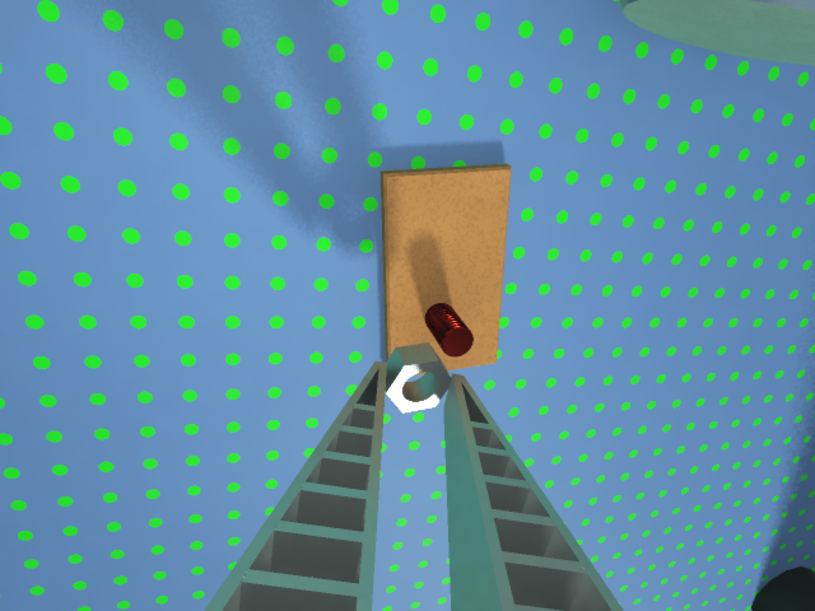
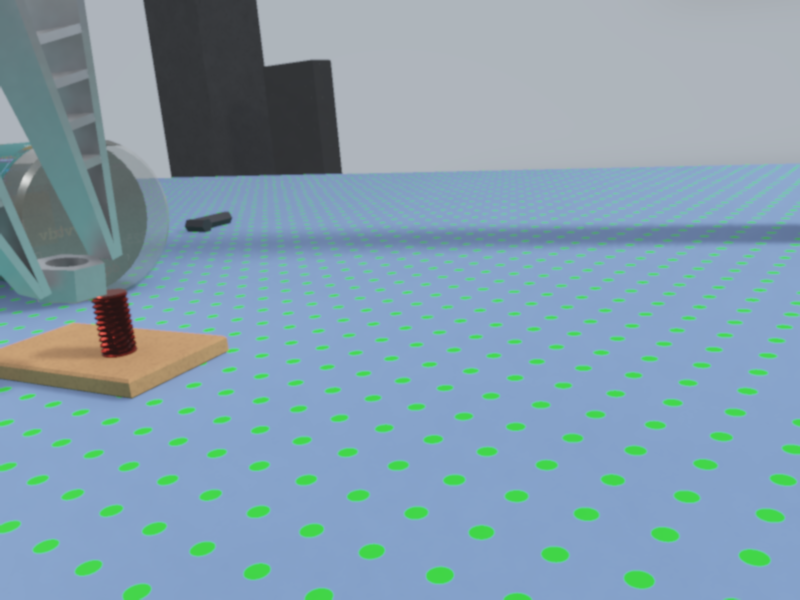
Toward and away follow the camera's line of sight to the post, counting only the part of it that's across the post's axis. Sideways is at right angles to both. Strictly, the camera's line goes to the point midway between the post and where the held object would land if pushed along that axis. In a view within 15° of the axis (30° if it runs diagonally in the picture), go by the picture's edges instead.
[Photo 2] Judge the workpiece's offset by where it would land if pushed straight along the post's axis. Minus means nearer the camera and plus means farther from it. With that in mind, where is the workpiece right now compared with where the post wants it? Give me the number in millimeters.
-12 mm
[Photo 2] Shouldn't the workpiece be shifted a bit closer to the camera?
No
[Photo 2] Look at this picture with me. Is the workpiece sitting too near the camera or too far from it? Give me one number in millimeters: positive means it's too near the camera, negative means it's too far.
+12 mm
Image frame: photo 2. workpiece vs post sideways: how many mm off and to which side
9 mm, left
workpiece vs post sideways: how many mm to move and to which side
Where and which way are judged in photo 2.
9 mm, right
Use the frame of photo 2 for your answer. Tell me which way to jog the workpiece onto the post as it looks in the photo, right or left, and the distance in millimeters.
Right, 9 millimeters
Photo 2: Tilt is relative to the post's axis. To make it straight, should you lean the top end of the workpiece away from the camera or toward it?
away
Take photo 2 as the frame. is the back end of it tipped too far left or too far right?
right
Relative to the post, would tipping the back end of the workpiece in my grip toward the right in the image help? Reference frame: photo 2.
No
